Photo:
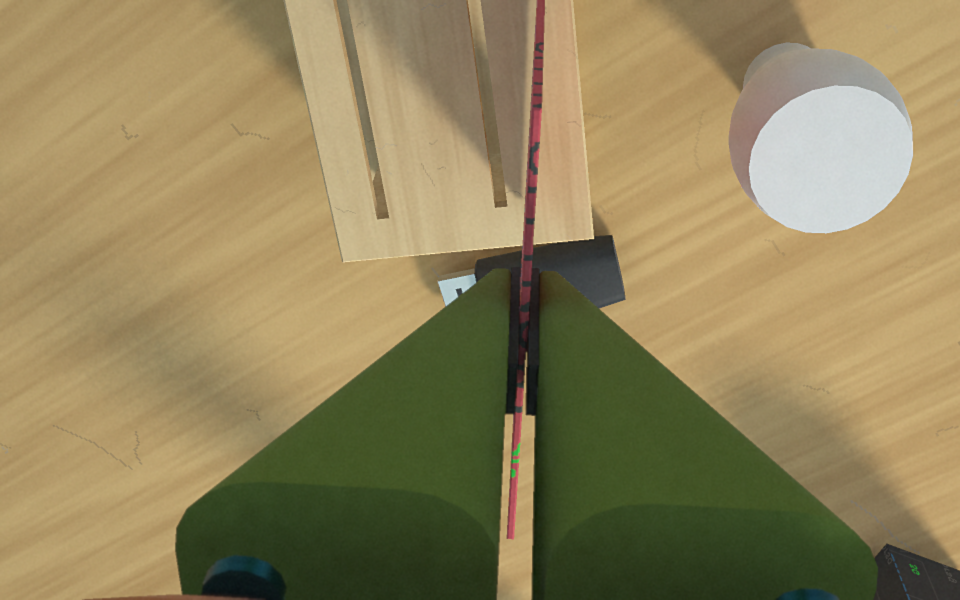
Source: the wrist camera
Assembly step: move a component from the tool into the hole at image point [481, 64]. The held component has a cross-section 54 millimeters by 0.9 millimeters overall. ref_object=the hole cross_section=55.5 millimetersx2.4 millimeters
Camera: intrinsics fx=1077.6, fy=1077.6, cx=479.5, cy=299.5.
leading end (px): [535, 69]
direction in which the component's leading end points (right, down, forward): [0.06, -0.52, 0.85]
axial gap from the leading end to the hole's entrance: 1.5 mm
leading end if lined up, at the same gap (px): [481, 66]
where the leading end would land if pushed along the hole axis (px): [535, 66]
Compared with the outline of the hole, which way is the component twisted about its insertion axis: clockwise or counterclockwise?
It's twisted clockwise.
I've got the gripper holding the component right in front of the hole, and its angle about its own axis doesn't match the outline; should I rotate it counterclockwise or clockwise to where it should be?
Rotate it 9° counterclockwise.
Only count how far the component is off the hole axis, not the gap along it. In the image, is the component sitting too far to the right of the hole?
Yes
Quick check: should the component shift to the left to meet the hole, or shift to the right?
It should shift to the left.
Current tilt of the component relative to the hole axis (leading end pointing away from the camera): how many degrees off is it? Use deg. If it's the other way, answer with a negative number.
-1
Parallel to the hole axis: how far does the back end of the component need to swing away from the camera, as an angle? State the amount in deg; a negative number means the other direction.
-1
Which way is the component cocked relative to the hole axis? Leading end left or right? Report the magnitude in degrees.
1° right
